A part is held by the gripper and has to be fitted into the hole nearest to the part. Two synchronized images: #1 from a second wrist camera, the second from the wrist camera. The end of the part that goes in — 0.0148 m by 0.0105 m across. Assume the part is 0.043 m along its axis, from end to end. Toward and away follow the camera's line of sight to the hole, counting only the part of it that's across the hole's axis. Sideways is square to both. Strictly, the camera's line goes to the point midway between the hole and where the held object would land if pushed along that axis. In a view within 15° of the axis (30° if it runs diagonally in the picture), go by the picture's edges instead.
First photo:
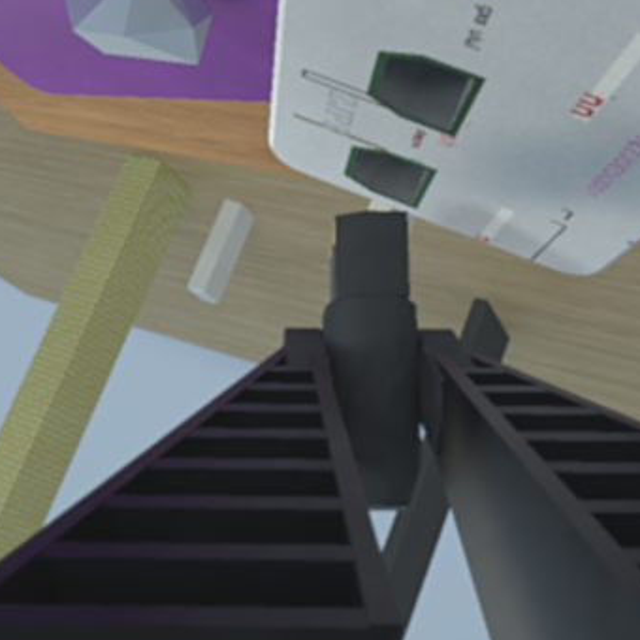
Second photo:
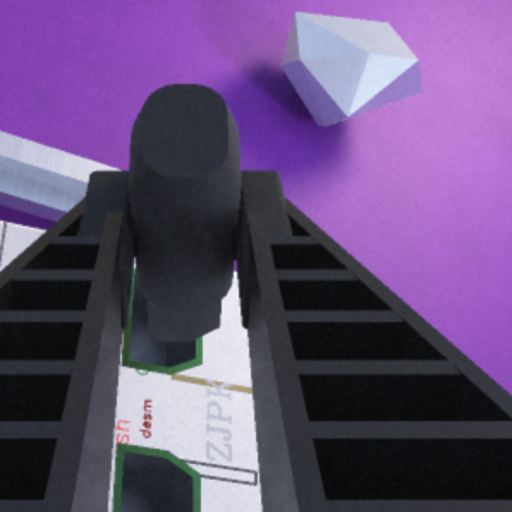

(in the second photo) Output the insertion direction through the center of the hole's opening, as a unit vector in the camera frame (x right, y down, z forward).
[-0.37, 0.55, 0.75]
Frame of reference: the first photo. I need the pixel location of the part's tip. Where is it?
(366, 226)
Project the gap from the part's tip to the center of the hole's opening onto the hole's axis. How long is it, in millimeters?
9.0 mm
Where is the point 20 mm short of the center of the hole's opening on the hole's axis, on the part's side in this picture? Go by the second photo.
(212, 263)
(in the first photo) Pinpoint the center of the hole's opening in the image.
(387, 175)
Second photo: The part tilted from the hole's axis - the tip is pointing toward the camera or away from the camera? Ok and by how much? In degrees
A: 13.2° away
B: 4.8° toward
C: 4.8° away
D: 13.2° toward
A
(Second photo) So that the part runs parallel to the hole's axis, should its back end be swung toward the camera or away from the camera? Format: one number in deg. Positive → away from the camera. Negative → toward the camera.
13.2
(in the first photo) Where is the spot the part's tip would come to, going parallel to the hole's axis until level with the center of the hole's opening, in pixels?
(386, 175)
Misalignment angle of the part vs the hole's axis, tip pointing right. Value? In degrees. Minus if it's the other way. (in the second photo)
17.1
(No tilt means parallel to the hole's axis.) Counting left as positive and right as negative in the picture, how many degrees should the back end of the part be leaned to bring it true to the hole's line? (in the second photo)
-17.1°
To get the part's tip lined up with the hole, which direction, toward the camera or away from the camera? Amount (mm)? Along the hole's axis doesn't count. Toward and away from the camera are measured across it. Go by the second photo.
toward, 0.1 mm
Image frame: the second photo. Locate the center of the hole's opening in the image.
(164, 322)
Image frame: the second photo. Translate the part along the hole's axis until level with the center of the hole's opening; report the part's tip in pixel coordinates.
(164, 322)
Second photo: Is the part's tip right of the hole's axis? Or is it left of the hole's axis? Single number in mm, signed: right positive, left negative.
0.0
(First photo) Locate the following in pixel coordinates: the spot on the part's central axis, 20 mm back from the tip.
(368, 353)
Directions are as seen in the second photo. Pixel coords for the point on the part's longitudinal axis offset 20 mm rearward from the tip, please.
(184, 229)
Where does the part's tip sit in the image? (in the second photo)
(184, 297)
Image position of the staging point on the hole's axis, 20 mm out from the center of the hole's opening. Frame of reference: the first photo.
(341, 290)
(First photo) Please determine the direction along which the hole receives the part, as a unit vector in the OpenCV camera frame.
[0.38, -0.90, 0.22]
